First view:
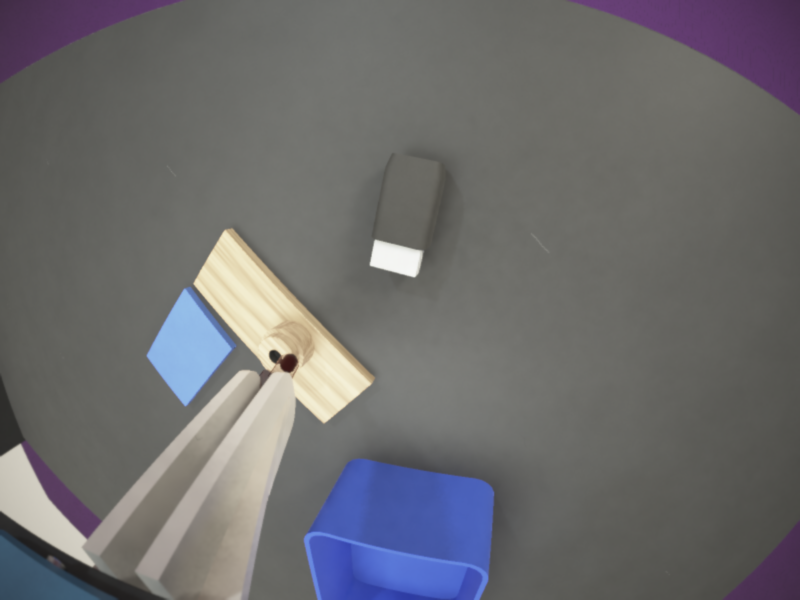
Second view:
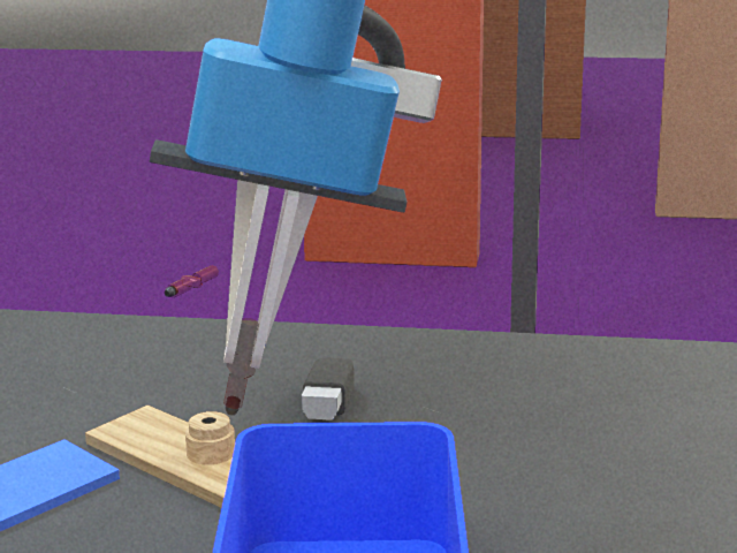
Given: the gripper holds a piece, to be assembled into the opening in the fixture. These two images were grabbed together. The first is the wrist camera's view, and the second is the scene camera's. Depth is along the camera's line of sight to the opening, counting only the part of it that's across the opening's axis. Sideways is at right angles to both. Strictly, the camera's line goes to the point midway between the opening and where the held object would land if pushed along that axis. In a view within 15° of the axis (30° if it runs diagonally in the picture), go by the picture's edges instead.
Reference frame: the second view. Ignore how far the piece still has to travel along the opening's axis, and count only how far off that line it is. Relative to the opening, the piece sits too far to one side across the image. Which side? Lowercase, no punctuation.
right
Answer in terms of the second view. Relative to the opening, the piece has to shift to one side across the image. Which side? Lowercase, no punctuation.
left
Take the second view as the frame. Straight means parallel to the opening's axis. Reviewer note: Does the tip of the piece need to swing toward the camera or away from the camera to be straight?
The tip needs to swing 2° toward the camera.
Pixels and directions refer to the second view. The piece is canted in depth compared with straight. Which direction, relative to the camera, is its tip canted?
Away from the camera
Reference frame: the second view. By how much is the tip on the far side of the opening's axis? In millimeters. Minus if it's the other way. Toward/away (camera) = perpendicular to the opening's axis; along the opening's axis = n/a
1
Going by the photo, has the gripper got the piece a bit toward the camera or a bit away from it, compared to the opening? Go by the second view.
A bit away from the camera, 1 mm.
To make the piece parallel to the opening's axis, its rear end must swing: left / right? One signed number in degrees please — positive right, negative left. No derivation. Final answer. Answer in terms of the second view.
-13
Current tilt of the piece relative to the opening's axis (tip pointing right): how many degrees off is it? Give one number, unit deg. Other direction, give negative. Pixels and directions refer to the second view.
-13
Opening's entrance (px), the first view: x=275, y=356
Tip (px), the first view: x=291, y=358
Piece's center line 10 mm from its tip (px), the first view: x=285, y=368
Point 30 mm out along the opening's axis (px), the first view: x=238, y=385
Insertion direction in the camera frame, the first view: [0.23, -0.27, 0.93]
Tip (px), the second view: x=230, y=413
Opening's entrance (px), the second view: x=208, y=420
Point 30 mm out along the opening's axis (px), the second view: x=205, y=365
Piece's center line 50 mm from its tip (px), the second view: x=249, y=323
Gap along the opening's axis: 3 mm
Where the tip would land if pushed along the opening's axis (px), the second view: x=231, y=417
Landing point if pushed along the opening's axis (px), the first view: x=294, y=355
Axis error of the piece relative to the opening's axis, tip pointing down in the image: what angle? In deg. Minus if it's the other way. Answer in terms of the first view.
-9
